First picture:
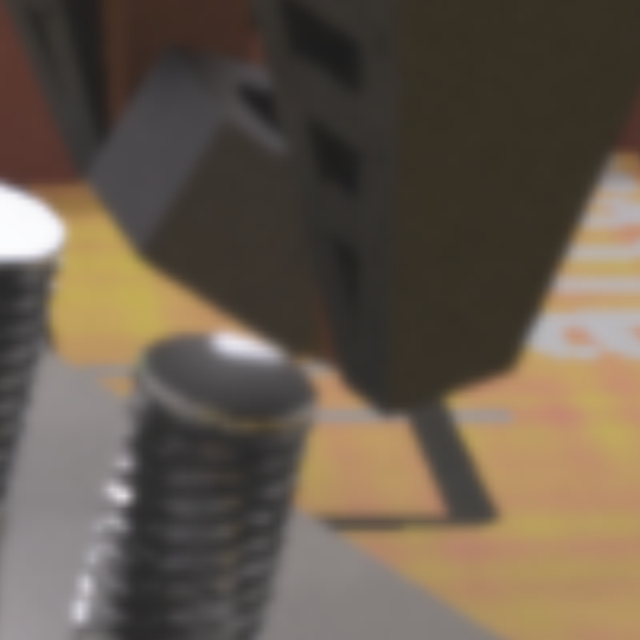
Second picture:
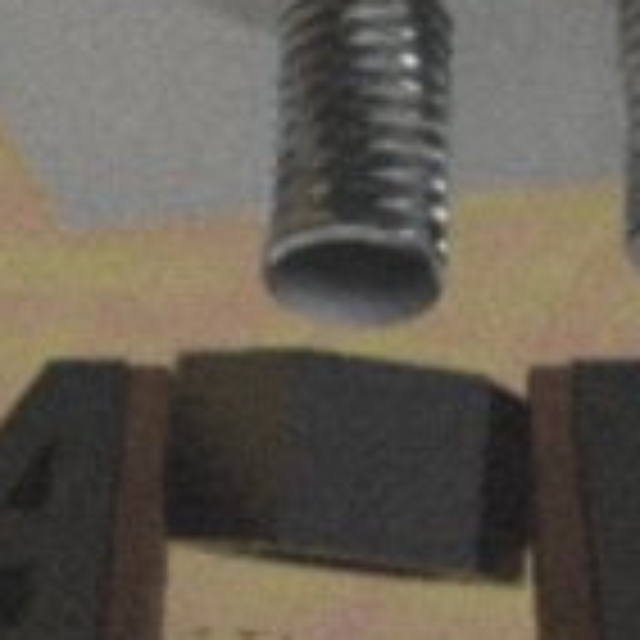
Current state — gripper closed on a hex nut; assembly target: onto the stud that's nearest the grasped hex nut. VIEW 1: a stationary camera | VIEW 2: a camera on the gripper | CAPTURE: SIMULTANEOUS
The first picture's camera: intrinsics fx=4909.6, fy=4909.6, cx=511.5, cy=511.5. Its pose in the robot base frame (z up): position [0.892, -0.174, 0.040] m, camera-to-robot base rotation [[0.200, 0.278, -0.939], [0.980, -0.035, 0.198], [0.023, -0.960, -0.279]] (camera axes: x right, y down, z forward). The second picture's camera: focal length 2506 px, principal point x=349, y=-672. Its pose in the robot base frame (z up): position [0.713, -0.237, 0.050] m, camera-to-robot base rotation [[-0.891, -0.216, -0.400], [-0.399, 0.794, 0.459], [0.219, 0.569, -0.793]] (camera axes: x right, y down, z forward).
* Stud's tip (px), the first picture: x=229, y=374
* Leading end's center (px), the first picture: x=235, y=280
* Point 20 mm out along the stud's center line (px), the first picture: x=314, y=19
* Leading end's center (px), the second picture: x=359, y=375
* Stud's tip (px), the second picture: x=352, y=285
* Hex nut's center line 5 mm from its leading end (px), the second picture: x=347, y=484
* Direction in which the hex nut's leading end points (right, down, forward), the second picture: [0.11, -0.87, 0.49]
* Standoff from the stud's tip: 5.2 mm
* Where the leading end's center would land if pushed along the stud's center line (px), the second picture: x=364, y=279
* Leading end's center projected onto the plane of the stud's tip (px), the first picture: x=214, y=369
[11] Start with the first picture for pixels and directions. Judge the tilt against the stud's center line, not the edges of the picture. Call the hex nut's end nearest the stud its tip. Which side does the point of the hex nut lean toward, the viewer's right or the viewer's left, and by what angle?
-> The viewer's left, 19°
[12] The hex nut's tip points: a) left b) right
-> a
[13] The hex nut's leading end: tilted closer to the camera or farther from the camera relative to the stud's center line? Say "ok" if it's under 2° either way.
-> Closer
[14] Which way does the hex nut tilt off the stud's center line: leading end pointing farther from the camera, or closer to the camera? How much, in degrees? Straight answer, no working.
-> Closer, 10°
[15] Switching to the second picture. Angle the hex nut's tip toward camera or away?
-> away
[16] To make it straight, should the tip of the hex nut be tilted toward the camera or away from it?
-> The tip should be tilted 21° away from the camera.
